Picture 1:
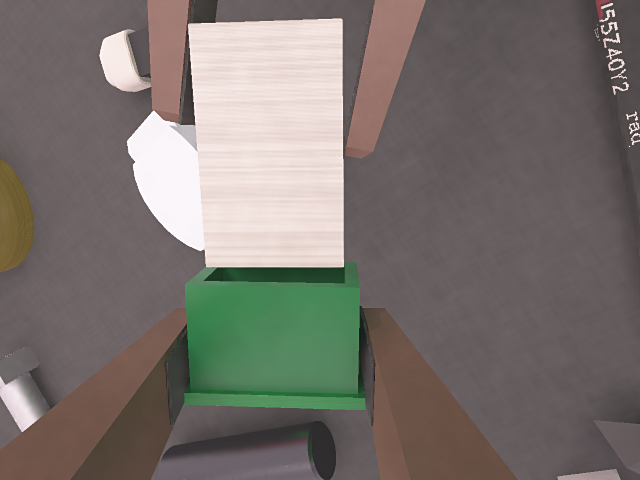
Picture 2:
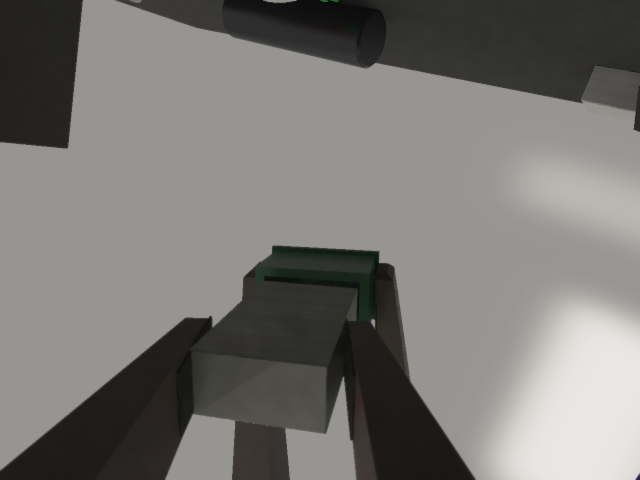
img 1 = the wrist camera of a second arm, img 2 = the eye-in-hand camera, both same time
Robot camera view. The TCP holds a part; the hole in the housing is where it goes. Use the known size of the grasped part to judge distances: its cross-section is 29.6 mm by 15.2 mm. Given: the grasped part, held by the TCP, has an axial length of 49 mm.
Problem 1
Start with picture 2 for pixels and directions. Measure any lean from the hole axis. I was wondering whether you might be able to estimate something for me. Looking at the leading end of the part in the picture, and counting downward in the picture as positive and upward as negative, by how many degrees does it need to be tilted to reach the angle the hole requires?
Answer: +2°
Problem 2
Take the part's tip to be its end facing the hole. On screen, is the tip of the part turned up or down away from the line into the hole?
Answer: up
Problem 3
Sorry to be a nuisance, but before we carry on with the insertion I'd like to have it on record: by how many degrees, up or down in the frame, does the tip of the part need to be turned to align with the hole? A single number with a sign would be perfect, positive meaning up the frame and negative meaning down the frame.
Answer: -2°
